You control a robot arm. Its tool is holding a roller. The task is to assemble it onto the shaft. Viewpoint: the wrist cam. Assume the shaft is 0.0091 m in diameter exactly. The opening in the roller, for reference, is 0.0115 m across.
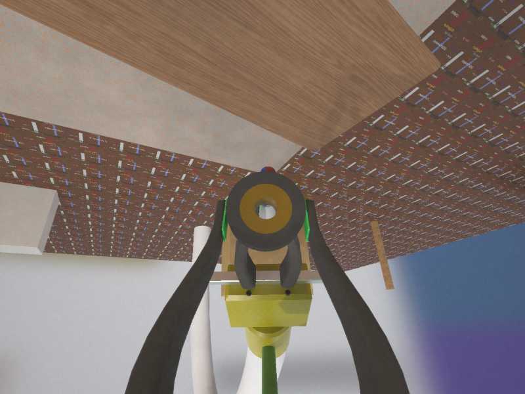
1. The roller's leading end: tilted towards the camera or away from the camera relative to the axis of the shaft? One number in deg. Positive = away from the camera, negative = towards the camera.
1

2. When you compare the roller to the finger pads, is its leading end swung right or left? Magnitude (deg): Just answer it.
2° left

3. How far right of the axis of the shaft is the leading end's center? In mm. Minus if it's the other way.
-1

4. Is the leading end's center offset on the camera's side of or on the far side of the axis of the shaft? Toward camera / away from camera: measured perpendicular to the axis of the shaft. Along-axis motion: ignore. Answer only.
Camera's side

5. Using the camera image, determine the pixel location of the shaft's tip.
(268, 173)

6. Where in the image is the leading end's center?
(265, 214)

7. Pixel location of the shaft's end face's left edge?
(260, 173)

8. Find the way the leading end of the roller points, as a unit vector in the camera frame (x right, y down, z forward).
[-0.02, 0.34, 0.94]

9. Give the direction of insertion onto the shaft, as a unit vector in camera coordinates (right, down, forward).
[0.01, 0.36, 0.93]

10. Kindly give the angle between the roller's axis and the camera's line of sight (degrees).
17

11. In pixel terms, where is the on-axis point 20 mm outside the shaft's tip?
(268, 155)

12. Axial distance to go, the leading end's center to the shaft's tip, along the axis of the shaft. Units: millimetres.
3 mm

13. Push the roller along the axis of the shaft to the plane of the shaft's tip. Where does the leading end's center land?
(265, 216)

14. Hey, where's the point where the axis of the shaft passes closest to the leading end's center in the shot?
(268, 170)
